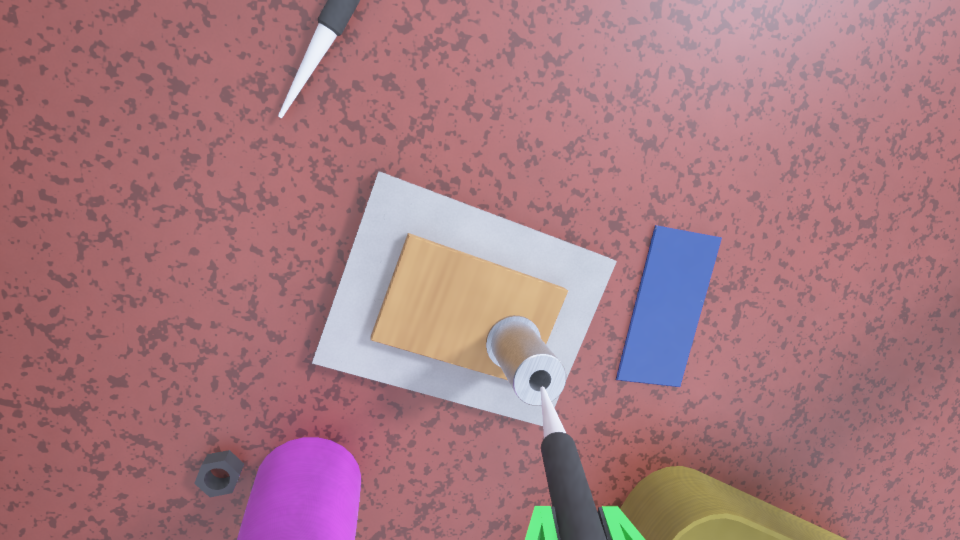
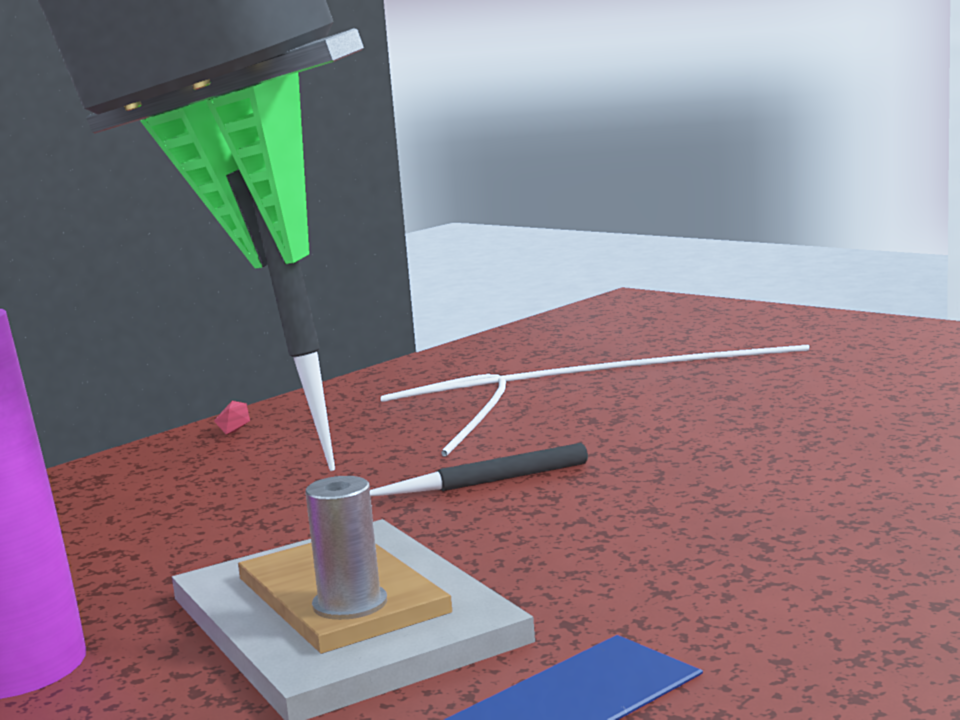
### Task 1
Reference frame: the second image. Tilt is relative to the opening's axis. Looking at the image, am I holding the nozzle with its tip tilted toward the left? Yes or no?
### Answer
No
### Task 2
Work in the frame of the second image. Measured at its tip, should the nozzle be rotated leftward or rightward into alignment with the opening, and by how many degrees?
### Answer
Leftward, 6.8°
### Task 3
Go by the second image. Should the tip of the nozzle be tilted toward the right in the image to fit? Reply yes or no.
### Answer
no
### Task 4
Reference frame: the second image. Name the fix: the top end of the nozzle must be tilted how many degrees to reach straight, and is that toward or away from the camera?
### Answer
8.5 degrees toward the camera
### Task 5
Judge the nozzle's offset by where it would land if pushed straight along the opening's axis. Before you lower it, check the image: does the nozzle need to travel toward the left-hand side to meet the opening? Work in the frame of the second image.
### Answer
No
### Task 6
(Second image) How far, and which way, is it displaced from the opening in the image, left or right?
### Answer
0.9 mm left
